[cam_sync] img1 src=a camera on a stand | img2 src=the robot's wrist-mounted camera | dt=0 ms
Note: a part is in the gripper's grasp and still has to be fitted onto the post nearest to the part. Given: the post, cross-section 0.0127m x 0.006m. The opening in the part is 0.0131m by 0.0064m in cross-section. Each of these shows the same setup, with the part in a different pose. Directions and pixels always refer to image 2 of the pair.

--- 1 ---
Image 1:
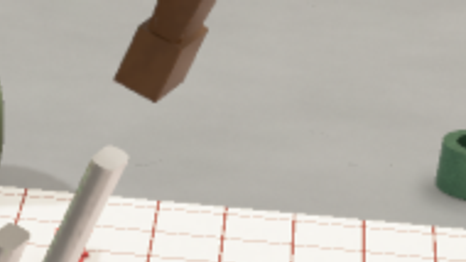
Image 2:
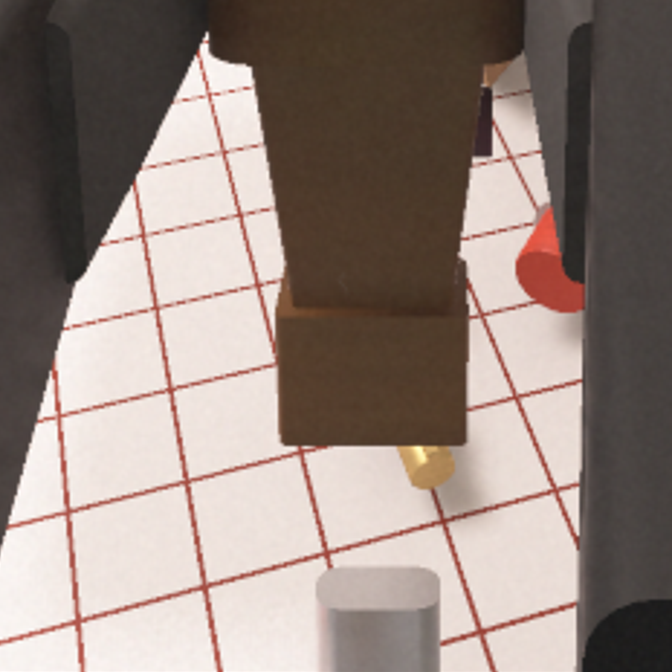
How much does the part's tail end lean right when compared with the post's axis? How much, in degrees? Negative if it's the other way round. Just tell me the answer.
0
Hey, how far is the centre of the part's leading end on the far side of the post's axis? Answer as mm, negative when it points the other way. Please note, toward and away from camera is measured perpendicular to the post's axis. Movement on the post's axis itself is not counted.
0

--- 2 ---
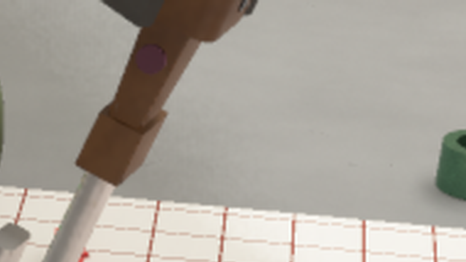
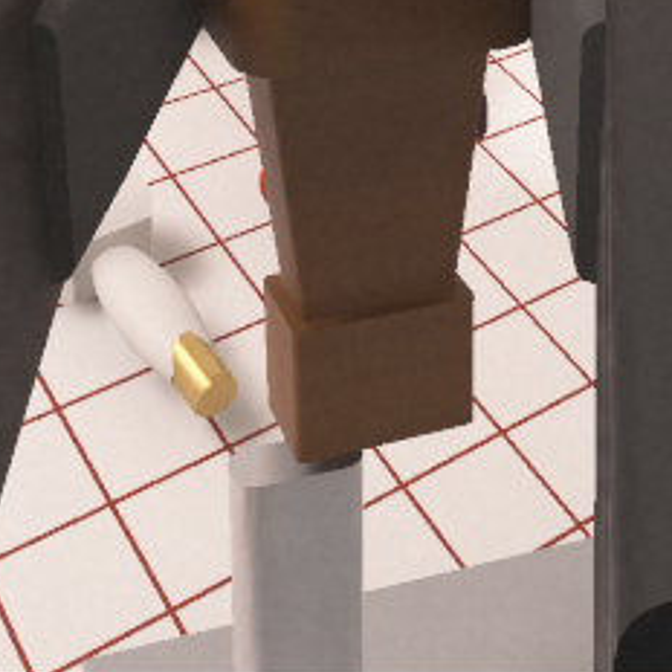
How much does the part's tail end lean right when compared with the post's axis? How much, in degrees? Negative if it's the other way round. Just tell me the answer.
-1
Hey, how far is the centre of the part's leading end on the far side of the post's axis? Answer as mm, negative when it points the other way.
4
